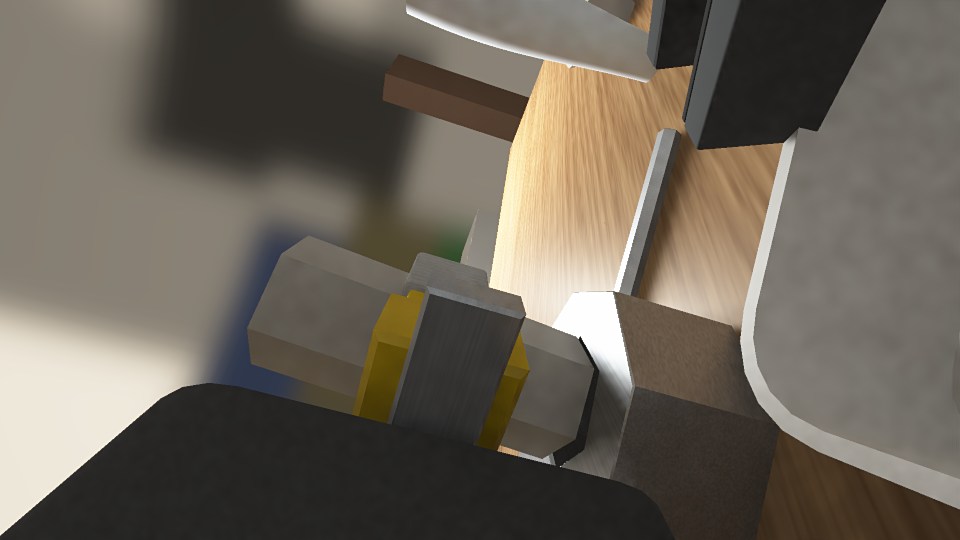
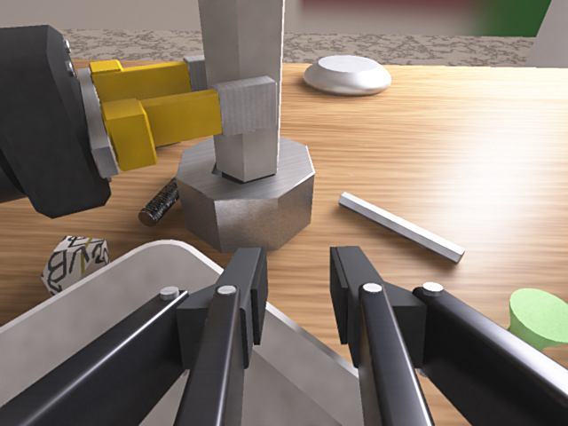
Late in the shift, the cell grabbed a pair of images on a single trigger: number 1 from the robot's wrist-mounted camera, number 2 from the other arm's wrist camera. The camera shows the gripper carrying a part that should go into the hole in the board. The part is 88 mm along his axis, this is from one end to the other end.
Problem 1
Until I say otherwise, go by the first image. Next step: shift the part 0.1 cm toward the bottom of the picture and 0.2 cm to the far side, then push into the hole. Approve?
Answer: No. That move goes the wrong way. Tilt the part's rear end 4 deg toward the bottom of the picture and 4 deg to the far side, pivoting on its tip. Move the part 0.1 cm toward the bottom of the picture and 0.2 cm to the near side. Then slide it straight in.
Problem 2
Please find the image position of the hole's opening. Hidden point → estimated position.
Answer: (567, 401)
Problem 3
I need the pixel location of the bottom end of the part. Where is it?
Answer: (559, 395)
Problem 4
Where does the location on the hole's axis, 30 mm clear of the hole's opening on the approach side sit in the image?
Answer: (473, 376)
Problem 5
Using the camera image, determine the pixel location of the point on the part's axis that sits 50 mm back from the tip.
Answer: (408, 342)
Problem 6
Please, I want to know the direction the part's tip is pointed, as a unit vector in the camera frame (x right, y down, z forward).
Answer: [0.92, 0.36, 0.14]
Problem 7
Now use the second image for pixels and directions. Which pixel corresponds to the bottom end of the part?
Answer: (248, 161)
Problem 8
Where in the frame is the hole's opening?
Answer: (245, 164)
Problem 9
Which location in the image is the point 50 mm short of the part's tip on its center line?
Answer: (246, 75)
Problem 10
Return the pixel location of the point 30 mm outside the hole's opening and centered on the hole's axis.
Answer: (242, 115)
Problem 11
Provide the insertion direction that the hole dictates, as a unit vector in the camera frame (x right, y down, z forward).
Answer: [-0.01, 0.78, 0.62]
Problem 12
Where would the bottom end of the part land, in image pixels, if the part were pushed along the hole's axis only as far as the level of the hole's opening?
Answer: (249, 163)
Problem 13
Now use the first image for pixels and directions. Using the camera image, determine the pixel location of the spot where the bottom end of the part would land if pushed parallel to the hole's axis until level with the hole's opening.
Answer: (565, 397)
